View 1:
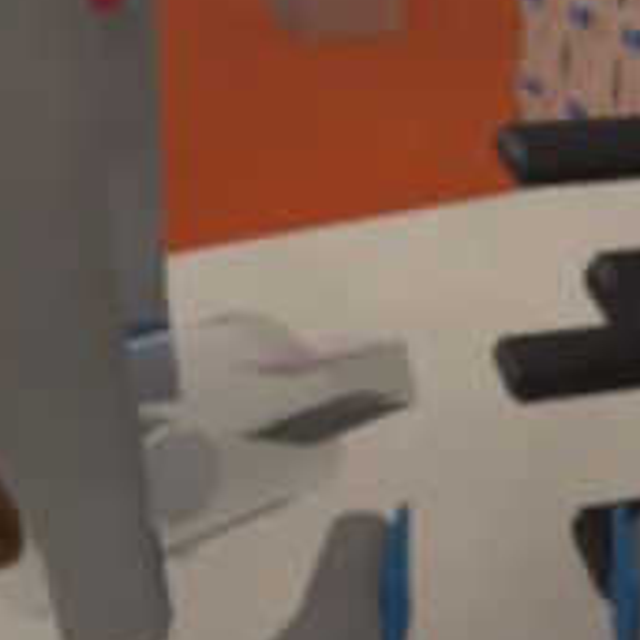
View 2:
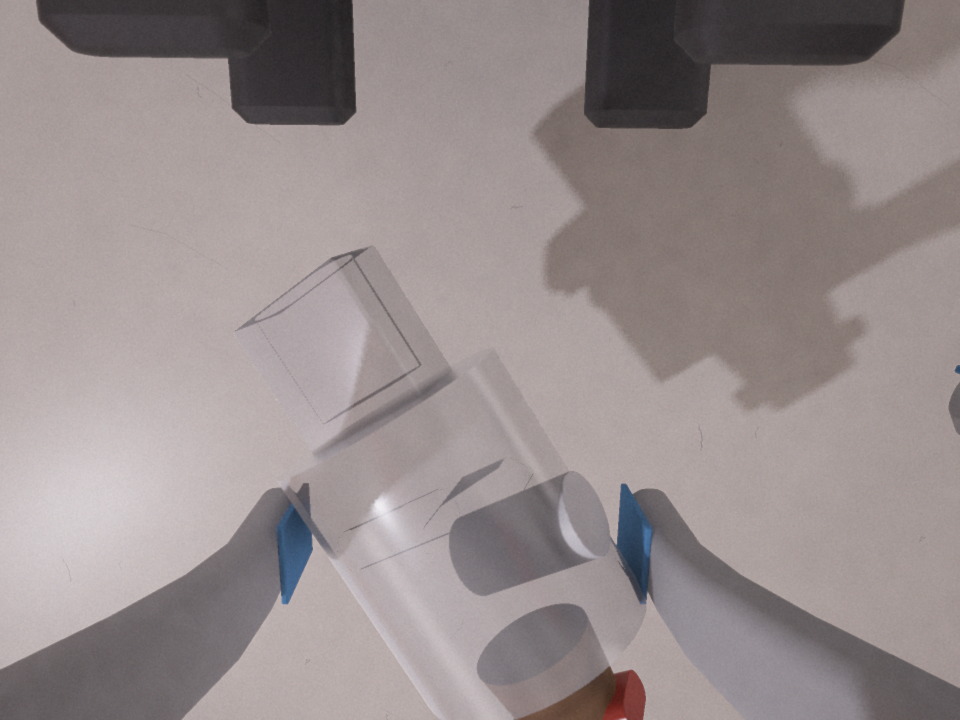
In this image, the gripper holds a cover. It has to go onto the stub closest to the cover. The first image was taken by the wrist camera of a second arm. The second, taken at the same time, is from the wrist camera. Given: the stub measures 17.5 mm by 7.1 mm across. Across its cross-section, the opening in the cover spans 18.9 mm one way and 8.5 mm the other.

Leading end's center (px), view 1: [371, 368]
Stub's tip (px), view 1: [501, 370]
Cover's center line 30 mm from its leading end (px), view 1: [219, 422]
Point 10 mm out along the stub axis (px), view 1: [446, 377]
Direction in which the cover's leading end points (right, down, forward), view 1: [0.67, -0.23, 0.70]
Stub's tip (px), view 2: [295, 123]
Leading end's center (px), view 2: [302, 288]
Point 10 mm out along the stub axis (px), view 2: [299, 195]
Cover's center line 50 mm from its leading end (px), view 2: [482, 567]
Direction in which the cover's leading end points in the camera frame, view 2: [-0.53, -0.85, -0.09]
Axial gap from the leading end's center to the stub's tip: 23 mm
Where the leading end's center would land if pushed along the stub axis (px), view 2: [293, 119]
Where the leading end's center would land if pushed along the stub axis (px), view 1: [502, 352]
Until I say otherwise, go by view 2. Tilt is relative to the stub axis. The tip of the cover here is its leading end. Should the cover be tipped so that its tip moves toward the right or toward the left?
Its tip should move toward the right.
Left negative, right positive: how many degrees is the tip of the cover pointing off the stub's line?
-29°
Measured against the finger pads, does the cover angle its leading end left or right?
Left
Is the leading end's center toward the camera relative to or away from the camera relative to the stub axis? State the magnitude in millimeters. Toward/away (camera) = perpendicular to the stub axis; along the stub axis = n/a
Toward, 4 mm
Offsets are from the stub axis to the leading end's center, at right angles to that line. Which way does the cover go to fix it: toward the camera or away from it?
Away from the camera, 4 mm.
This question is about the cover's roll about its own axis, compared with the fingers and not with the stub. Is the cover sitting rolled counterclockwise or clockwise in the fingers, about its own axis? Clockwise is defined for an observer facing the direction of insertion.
Counterclockwise
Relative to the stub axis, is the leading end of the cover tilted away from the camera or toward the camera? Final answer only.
Away
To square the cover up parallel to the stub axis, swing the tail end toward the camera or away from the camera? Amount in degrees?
Away, 16 degrees
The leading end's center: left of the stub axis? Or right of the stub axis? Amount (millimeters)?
0 mm
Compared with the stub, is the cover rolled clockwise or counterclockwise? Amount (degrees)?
Counterclockwise, 23 degrees
